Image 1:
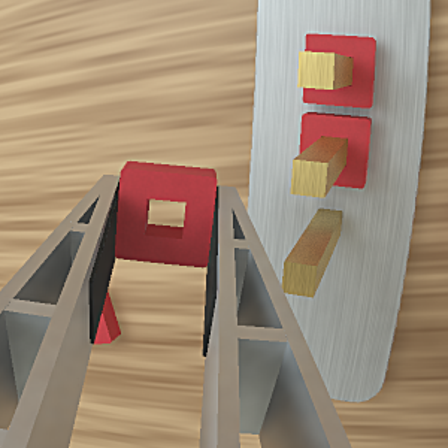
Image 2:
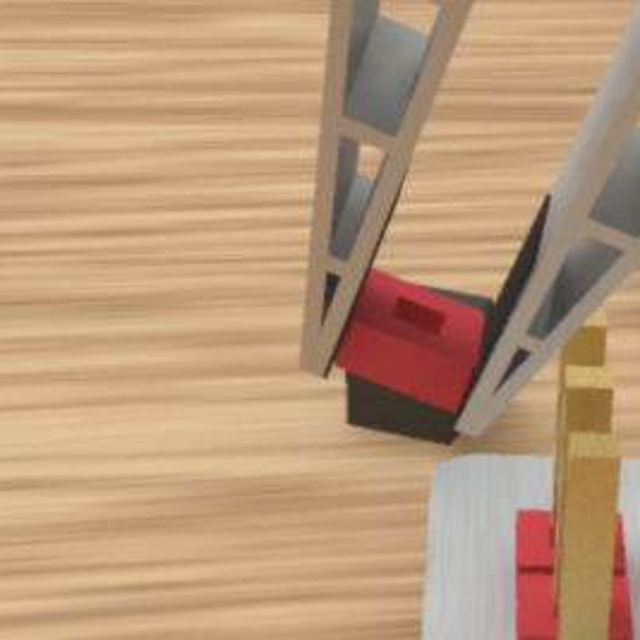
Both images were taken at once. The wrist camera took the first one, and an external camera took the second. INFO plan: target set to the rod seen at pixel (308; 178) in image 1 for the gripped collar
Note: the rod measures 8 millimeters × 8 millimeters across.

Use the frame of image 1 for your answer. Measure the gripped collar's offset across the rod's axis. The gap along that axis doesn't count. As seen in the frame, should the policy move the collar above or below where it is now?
Above

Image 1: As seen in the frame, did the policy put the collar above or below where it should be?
Below

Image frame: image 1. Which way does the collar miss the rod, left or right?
left

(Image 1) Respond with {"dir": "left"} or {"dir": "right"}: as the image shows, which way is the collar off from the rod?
{"dir": "left"}

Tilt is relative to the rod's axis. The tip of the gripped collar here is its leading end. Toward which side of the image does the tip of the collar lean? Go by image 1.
Left

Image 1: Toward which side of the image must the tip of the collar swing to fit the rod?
Right

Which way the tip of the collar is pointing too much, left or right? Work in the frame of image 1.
It points too much to the left.

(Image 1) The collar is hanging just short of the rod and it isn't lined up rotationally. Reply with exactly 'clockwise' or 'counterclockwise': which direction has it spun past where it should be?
clockwise

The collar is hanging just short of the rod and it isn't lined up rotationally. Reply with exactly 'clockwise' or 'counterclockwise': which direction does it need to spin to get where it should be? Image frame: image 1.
counterclockwise
